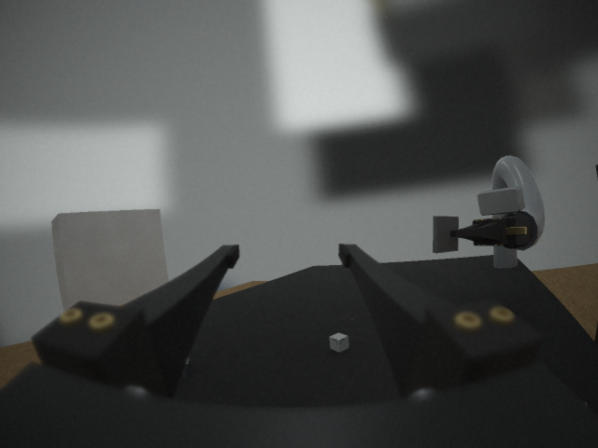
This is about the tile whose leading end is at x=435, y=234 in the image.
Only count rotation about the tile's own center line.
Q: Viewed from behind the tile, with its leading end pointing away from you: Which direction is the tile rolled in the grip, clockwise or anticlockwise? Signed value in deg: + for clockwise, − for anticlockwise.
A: -3.7
